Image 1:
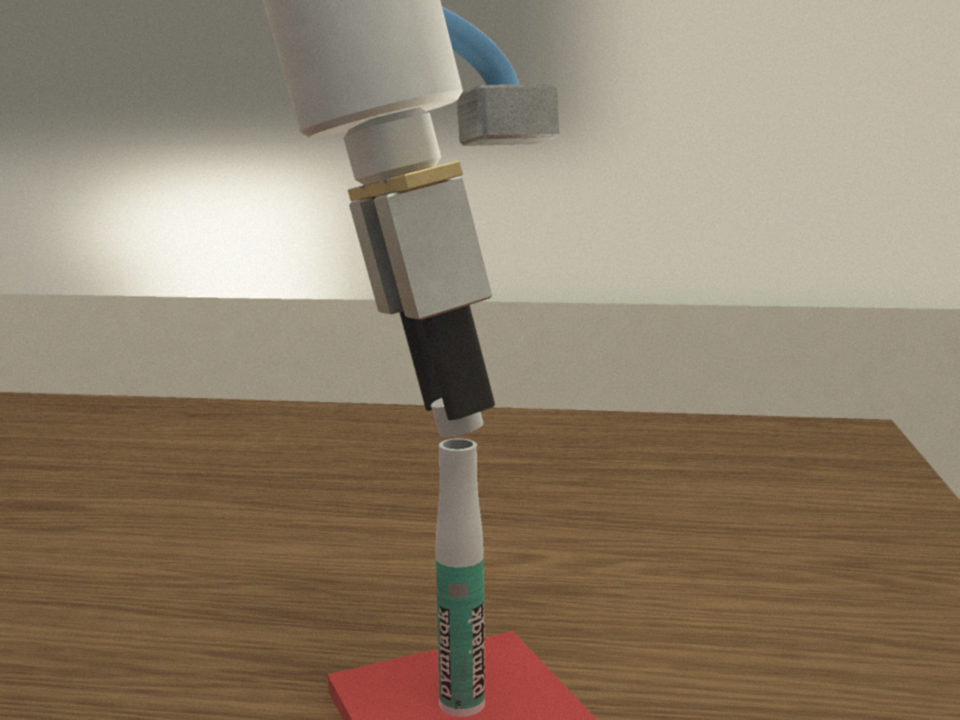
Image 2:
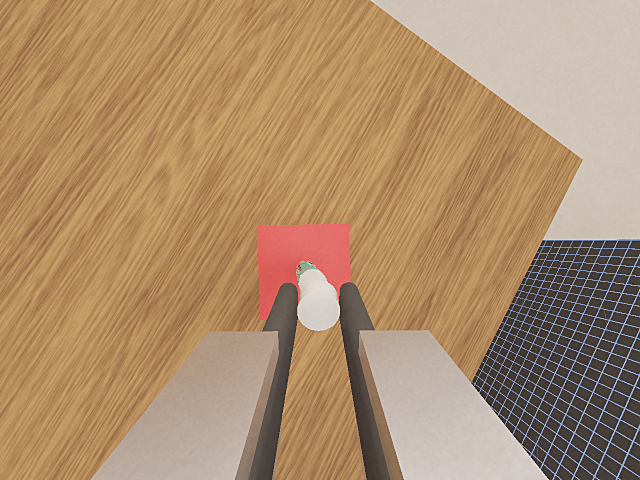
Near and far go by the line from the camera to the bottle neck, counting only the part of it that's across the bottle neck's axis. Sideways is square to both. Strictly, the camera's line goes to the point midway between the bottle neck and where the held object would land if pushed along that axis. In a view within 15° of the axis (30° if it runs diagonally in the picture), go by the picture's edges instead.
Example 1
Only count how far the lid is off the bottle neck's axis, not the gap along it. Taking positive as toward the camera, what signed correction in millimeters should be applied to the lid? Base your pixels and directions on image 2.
-3.9 mm

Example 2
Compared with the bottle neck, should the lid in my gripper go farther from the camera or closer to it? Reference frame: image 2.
It should go farther from the camera.

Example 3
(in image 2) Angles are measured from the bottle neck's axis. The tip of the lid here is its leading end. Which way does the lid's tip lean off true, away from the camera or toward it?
Toward

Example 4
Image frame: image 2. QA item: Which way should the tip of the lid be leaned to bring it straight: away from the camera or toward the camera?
The tip should be leaned 7° away from the camera.

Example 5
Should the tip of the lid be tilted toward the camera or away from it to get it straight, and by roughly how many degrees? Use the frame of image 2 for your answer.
Away from the camera, 7°

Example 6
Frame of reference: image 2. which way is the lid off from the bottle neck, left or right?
left

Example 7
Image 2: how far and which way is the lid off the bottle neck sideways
1.1 mm left

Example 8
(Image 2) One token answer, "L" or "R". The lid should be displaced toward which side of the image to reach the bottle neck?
R

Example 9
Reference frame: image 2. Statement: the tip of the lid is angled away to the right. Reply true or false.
true

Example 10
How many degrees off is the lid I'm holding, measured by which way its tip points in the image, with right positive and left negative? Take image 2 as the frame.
12°
